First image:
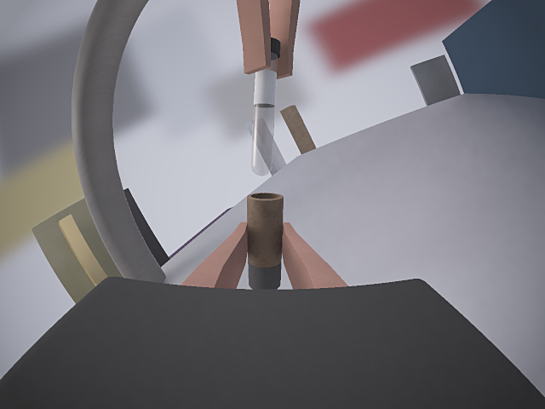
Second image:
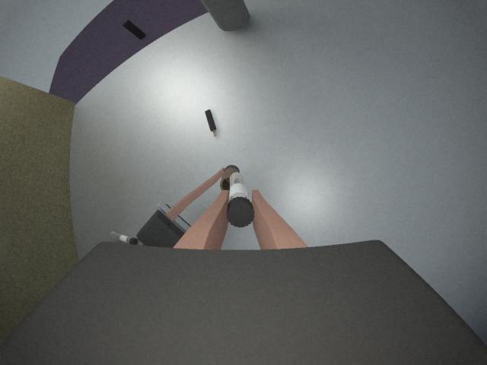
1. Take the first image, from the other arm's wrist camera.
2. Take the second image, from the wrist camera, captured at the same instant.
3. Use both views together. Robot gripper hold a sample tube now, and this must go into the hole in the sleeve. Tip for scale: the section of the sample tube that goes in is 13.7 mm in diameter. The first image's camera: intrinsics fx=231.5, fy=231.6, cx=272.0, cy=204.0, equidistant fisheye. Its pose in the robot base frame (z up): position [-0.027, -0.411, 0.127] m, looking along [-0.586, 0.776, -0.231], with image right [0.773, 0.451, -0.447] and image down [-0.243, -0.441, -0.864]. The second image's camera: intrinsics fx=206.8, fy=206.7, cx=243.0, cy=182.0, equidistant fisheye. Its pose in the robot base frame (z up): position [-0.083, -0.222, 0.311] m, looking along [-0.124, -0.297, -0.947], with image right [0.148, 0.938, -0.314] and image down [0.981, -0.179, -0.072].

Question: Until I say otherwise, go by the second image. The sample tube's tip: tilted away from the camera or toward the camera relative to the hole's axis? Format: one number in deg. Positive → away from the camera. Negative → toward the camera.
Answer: 0

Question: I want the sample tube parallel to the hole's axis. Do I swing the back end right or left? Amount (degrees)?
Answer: Left, 2°

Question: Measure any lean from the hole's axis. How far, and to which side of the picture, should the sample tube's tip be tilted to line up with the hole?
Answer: 2° to the right

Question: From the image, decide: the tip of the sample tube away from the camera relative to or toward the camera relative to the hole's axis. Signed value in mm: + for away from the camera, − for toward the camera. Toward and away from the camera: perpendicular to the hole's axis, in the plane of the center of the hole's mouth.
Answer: -12.4

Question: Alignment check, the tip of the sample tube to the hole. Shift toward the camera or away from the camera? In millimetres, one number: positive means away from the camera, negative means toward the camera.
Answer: 12.4

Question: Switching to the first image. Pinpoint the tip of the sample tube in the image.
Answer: [261, 175]

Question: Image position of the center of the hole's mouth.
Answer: [265, 195]

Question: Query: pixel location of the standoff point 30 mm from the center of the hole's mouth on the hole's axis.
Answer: [266, 145]

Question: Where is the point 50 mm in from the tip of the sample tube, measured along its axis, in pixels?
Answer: [264, 99]

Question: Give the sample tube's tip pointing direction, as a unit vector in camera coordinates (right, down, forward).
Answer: [-0.05, 0.98, 0.21]

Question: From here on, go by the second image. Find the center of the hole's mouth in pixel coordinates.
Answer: [229, 185]

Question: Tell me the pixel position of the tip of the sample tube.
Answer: [236, 177]

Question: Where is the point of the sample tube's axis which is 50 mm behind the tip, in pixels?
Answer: [238, 192]

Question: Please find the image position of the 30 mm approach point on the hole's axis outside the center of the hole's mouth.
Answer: [228, 194]

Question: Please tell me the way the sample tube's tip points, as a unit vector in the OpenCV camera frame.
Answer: [-0.06, -0.27, 0.96]

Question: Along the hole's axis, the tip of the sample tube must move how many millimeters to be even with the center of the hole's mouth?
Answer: 10.7 mm

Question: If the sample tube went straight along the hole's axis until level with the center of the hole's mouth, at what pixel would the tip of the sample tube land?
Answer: [236, 175]

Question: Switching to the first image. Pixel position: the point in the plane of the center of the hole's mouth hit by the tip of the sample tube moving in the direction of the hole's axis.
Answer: [260, 191]
